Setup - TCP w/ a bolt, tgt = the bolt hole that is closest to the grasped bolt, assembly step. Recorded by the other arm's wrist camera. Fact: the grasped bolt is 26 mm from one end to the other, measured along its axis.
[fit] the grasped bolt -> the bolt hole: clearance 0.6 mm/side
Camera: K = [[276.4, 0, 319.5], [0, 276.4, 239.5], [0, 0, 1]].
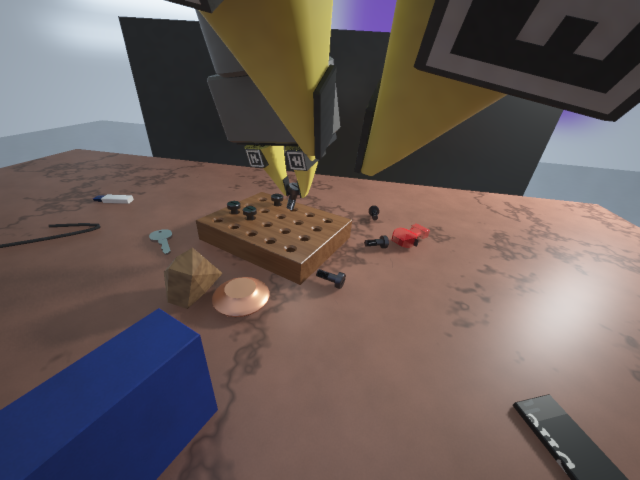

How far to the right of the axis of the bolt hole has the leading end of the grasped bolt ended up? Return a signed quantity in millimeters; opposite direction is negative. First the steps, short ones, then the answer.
Bottom at (289, 207), bolt hole at (285, 230)
Gap along the axis ≈ 24.3 mm
Pushed straight in, it lands at (289, 228)
Its miss has a component of 4.7 px to the right
Scale that way ≈ 0.94 px/mm
Offset = 4.7 / 0.94 = 5.0 mm
Answer: 5.0

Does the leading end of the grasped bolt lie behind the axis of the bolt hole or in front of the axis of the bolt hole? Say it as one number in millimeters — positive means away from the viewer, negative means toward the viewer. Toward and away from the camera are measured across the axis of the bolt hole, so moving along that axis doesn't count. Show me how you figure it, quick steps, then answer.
Bottom at (289, 207), bolt hole at (285, 230)
Gap along the axis ≈ 24.3 mm
Pushed straight in, it lands at (289, 228)
Its miss has a component of 2.6 px away from the viewer
Scale that way ≈ 0.46 px/mm
Offset = 2.6 / 0.46 = 5.7 mm
Answer: 5.7

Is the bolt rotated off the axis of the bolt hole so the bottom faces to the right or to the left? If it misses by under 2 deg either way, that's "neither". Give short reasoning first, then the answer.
Bottom at (289, 207)
20 mm back along its center line: (294, 191)
If it were straight, that would be at (290, 189)
The difference has a component of 4.4 px to the right
At about 1.01 px/mm, that's 4.4 / 1.01 = 4.4 mm
Its tail end leans asin(4.4 / 20) = 13° that way, so its bottom points to the left
Answer: Left

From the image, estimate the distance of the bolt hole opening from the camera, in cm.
29.7 cm

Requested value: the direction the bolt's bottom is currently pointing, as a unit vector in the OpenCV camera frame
[-0.29, 0.74, 0.61]

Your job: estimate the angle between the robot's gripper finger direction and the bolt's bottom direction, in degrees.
26 deg

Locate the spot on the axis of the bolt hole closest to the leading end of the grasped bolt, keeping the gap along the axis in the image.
(285, 210)
